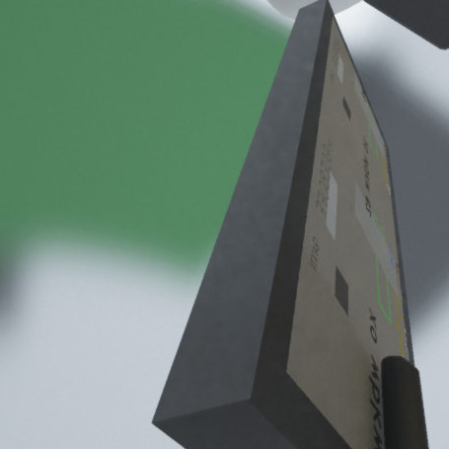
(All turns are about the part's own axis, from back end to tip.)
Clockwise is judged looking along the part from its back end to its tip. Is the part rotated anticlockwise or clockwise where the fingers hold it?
Anticlockwise
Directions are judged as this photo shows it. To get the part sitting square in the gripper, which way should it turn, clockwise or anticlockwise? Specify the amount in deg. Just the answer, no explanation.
22° clockwise
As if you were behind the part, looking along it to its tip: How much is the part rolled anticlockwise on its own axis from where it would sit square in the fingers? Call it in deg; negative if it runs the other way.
22
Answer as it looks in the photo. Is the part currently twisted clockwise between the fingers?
No
